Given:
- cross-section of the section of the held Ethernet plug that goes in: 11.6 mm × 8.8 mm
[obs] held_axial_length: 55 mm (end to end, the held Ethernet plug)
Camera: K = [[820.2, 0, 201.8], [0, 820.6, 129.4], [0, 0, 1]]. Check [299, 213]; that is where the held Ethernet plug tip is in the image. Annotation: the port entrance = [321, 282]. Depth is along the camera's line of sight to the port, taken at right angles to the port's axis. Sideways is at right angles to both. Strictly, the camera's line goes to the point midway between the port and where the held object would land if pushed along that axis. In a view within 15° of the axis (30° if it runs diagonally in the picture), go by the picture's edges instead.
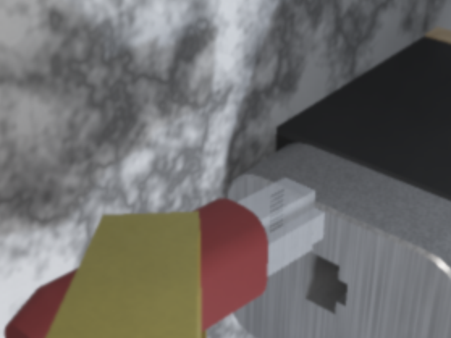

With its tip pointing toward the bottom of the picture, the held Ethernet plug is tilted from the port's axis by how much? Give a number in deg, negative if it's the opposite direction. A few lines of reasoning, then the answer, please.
Tip at [299, 213]
20 mm back along its center line: [217, 258]
If it were straight, that would be at [225, 269]
The difference has a component of 12.8 px toward the top of the picture
At about 6.42 px/mm, that's 12.8 / 6.42 = 2.0 mm
Its rear end leans asin(2.0 / 20) = 6° that way, so its tip points toward the bottom of the picture
So: 6
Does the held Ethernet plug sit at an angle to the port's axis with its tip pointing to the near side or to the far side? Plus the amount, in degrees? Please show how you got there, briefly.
If it were straight, the held Ethernet plug would be seen about 47° from end-on
It's seen about 47° from end-on
Its rear end leans 47 - 47 = 0°
So: 0 deg
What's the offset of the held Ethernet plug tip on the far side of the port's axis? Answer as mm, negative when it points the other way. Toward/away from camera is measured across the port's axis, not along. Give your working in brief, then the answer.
Tip at [299, 213], port at [321, 282]
Gap along the axis ≈ 11.9 mm
Pushed straight in, it lands at [338, 184]
Its miss has a component of 75.2 px to the near side
Scale that way ≈ 3.64 px/mm
Offset = 75.2 / 3.64 = 20.7 mm
So: -20.7
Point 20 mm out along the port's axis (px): [259, 337]
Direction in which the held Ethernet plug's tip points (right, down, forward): [0.72, -0.30, 0.63]
